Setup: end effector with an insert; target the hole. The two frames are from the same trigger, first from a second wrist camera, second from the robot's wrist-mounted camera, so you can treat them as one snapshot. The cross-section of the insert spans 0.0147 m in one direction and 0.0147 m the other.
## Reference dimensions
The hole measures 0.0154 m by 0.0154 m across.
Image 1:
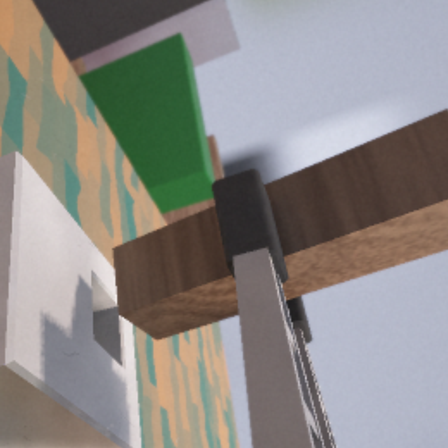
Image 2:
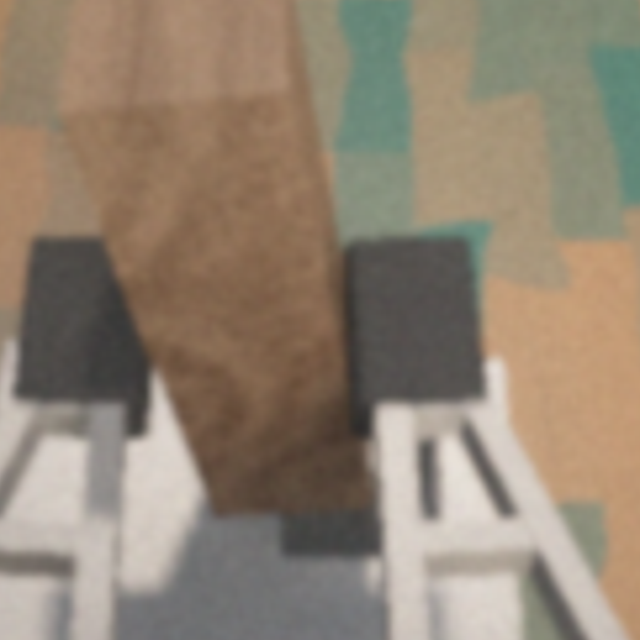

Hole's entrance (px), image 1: [108, 320]
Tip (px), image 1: [134, 294]
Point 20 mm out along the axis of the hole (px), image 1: [201, 297]
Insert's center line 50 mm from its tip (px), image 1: [412, 194]
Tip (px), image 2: [292, 447]
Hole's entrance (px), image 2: [360, 489]
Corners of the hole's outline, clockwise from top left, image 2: [284, 423], [435, 425], [440, 556], [279, 554]
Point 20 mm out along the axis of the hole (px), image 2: [372, 391]
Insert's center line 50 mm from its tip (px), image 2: [197, 105]
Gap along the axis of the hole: 8.7 mm
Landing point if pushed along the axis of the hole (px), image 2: [290, 486]
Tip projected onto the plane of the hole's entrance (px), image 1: [95, 305]

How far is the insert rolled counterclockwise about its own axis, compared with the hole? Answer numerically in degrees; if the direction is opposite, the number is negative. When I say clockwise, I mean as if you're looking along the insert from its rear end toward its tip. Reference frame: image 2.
3

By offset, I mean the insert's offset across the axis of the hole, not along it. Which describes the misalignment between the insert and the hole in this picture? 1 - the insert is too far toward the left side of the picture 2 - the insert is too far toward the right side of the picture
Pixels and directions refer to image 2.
1

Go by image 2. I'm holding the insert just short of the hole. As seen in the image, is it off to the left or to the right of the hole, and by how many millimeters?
To the left, 6.9 mm

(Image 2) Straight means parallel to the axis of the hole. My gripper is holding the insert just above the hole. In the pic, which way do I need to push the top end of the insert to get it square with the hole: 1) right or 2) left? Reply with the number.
1

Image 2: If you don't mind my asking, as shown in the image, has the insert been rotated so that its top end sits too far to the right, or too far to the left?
Its top end sits 9° too far to the left.

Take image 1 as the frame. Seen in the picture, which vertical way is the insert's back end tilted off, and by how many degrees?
Up, 5°

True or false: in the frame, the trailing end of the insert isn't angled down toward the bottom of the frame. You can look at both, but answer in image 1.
True
